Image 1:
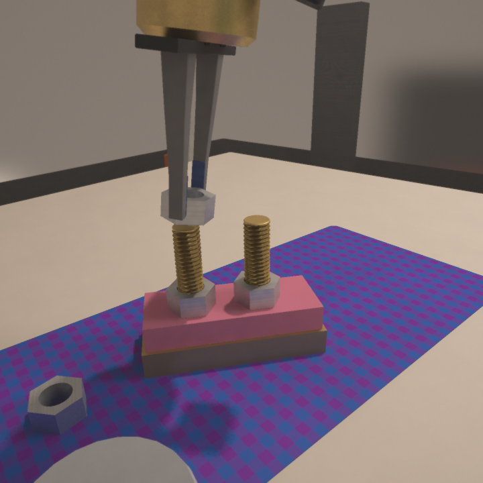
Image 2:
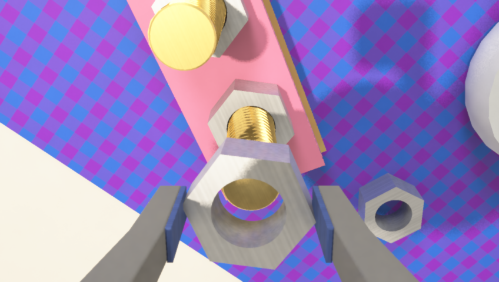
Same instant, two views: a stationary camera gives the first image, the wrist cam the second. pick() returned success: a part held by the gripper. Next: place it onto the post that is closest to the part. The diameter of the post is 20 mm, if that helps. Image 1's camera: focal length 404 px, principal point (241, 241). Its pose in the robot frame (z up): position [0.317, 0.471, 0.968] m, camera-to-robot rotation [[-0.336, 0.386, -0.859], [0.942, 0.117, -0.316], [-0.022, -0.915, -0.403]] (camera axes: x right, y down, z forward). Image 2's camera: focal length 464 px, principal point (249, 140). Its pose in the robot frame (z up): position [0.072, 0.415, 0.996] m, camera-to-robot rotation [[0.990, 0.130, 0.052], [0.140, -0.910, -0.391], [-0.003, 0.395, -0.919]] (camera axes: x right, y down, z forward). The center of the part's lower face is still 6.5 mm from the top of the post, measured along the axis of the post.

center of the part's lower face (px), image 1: (187, 217)
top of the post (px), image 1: (185, 225)
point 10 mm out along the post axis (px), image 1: (184, 212)
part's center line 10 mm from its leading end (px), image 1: (188, 203)
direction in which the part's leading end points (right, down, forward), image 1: [-0.11, 0.92, 0.38]
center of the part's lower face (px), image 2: (251, 190)
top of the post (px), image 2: (251, 185)
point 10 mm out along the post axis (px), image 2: (251, 201)
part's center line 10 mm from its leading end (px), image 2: (249, 203)
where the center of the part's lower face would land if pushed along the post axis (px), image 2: (251, 180)
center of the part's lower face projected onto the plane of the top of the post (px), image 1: (188, 225)
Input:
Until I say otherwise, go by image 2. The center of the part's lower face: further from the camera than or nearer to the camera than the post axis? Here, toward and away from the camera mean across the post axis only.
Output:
nearer
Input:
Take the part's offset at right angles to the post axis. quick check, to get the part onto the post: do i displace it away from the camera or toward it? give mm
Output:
away from the camera, 2.0 mm
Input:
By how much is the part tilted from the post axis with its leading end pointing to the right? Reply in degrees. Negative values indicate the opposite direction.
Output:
3
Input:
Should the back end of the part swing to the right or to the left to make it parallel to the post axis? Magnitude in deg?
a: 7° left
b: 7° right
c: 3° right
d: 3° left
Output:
c
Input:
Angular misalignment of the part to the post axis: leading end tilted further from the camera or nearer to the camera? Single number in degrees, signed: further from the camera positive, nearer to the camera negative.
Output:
7
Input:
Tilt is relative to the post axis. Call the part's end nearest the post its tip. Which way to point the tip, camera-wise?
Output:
Toward the camera.
